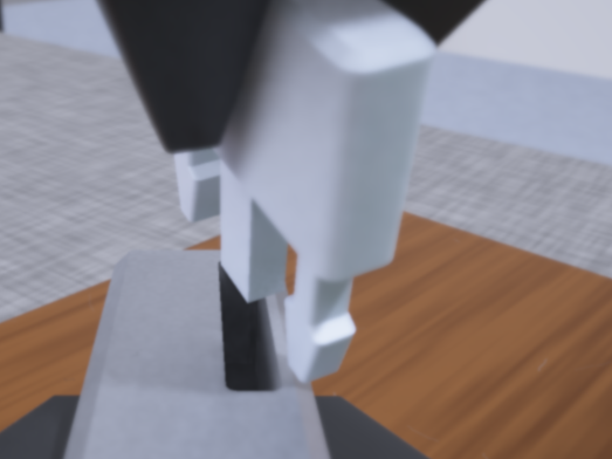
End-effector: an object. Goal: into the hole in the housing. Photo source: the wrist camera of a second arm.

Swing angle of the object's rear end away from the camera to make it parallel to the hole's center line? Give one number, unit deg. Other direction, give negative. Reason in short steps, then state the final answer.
If it were straight, the object would be seen about 68° from end-on
It's seen about 47° from end-on
Its rear end leans 68 - 47 = 21° towards the camera, so its leading end points away from the camera
Answer: 21
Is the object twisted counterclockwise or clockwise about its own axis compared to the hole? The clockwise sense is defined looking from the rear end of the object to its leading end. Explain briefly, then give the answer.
Across its leading end, its midline runs from (234, 286) to (269, 274)
Matched to the hole, that would run from (232, 280) to (271, 279)
So it's rolled about 24° counterclockwise
Answer: Counterclockwise
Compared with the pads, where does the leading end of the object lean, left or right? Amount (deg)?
Right, 6 degrees
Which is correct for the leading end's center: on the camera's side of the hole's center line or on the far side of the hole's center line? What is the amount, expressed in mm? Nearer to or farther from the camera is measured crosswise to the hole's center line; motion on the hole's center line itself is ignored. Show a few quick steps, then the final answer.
Leading end at (251, 280), hole at (245, 314)
Gap along the axis ≈ 5.6 mm
Pushed straight in, it lands at (250, 325)
Its miss has a component of 10.2 px towards the camera
Scale that way ≈ 3.64 px/mm
Offset = 10.2 / 3.64 = 2.8 mm
Answer: Camera's side, 2.8 mm
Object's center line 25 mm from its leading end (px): (259, 78)
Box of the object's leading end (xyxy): [179, 198, 341, 384]
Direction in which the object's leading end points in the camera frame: [0.01, 0.70, 0.72]
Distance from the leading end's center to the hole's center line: 2.9 mm
